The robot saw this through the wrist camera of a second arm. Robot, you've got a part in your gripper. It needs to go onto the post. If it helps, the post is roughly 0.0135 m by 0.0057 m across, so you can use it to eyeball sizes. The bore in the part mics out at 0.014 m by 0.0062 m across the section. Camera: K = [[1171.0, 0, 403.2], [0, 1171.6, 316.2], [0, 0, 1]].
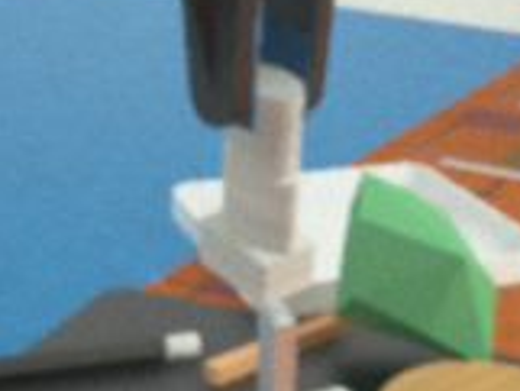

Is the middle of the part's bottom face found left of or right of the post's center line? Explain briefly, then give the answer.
Lower end at [255, 271], post at [277, 308]
Gap along the axis ≈ 8.3 mm
Pushed straight on, it lands at [255, 302]
Its miss has a component of 22.0 px left
Scale that way ≈ 4.0 px/mm
Offset = 22.0 / 4.0 = 5.5 mm
Answer: left
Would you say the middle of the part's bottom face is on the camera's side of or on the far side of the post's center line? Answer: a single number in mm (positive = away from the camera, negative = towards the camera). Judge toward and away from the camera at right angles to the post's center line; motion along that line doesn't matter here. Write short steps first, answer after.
Lower end at [255, 271], post at [277, 308]
Gap along the axis ≈ 8.3 mm
Pushed straight on, it lands at [255, 302]
Its miss has a component of 5.3 px away from the camera
Scale that way ≈ 1.66 px/mm
Offset = 5.3 / 1.66 = 3.2 mm
Answer: 3.2
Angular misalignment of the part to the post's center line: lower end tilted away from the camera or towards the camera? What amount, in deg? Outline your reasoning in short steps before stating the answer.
If it were straight, the part would be seen about 67° from end-on
It's seen about 55° from end-on
Its top leans 67 - 55 = 12° towards the camera, so its lower end points away from the camera
Answer: away, 12°
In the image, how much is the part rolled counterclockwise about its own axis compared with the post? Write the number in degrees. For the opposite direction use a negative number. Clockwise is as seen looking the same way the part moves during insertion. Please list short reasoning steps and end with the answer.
Across its lower end, its midline runs from [228, 283] to [282, 260]
Matched to the post, that would run from [222, 275] to [289, 268]
So it's rolled about 24° counterclockwise
Answer: 24
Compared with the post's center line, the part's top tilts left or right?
right
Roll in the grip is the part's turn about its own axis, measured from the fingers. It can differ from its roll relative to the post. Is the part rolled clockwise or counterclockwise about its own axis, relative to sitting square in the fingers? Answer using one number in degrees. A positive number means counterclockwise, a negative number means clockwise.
1
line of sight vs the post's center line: 65°
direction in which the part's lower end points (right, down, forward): [-0.12, 0.80, 0.59]
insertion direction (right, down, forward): [-0.07, 0.90, 0.42]
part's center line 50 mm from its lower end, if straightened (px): [258, 73]
